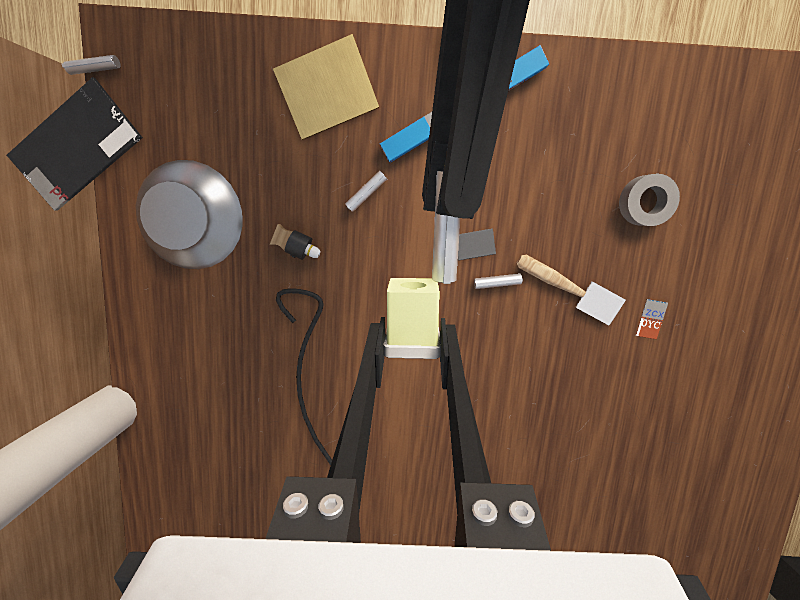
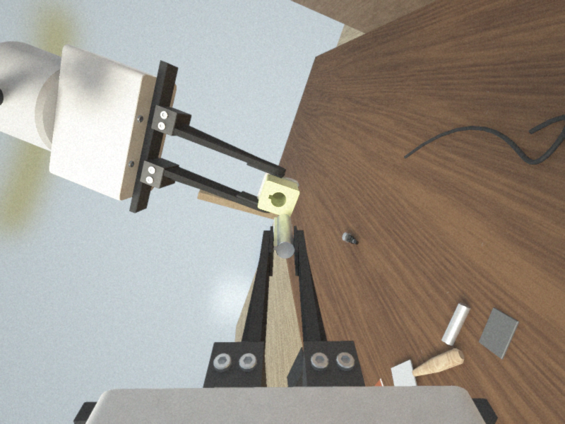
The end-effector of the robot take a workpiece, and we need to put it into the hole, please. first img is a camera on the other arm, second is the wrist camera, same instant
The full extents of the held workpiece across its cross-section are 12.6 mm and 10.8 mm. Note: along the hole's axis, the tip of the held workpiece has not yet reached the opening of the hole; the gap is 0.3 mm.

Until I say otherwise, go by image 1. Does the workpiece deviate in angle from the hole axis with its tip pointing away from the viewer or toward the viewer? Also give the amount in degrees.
1 degree away

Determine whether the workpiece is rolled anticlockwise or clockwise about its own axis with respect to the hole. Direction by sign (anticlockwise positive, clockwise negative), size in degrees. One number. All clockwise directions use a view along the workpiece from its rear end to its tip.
7

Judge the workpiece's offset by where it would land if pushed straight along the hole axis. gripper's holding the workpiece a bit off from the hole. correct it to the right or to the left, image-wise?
to the left

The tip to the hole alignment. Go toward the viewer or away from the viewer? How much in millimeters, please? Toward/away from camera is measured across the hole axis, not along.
9.2 mm toward

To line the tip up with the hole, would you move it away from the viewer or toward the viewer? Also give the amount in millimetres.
9.2 mm toward
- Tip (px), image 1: [443, 279]
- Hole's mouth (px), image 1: [413, 284]
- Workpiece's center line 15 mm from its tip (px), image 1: [445, 246]
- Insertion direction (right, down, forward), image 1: [-0.01, 0.96, 0.29]
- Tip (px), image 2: [283, 220]
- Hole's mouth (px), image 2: [278, 199]
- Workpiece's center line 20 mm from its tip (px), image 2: [284, 232]
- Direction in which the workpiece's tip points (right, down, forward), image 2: [-0.02, -0.34, 0.94]
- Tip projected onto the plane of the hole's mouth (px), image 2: [283, 220]
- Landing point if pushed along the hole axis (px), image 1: [443, 280]
